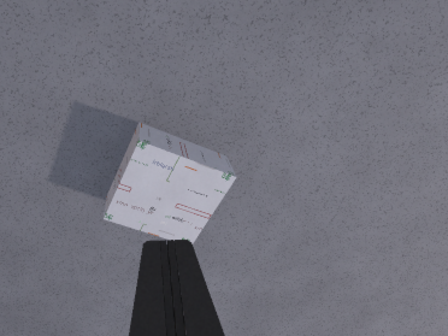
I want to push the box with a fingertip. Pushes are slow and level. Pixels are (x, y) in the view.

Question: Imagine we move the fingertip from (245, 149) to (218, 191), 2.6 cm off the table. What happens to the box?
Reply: It slides, and turns clockwise by about 20° (seen from above).

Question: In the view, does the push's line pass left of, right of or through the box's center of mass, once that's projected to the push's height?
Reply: Right of it

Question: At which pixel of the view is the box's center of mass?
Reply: (166, 187)
